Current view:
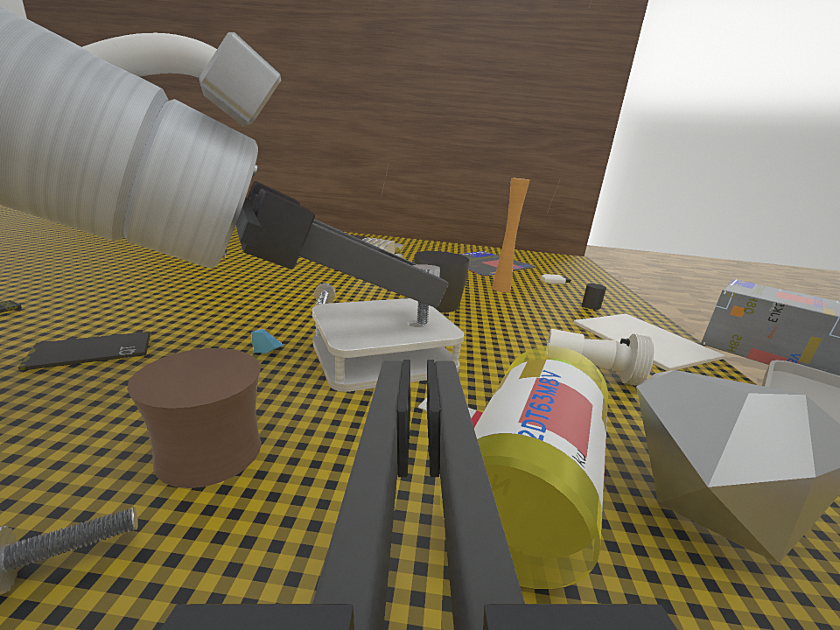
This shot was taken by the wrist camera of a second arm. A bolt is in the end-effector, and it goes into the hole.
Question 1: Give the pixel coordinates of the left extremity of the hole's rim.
[409, 323]
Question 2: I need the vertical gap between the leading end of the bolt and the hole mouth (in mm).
1.2
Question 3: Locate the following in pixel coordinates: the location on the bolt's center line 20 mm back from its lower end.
[423, 294]
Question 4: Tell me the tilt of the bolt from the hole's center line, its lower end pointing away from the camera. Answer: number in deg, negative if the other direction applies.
-5
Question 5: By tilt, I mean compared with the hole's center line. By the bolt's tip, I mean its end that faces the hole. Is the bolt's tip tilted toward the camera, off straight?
Yes.
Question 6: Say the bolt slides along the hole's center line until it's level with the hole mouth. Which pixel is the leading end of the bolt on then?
[422, 324]
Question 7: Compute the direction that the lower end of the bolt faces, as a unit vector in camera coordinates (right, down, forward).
[-0.05, 0.95, 0.31]
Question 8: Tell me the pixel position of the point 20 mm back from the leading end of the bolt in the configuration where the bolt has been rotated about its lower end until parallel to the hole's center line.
[424, 295]
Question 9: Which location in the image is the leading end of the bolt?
[422, 323]
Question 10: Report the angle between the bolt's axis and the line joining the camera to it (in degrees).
72
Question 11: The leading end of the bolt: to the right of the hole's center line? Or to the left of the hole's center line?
Right
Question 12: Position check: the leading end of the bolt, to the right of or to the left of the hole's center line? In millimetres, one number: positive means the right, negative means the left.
4.1
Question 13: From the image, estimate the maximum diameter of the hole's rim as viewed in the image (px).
14
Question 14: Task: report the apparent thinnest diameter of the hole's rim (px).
5
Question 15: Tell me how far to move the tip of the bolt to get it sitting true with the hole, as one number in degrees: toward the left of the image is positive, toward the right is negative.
2°
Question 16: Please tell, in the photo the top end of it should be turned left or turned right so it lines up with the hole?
right
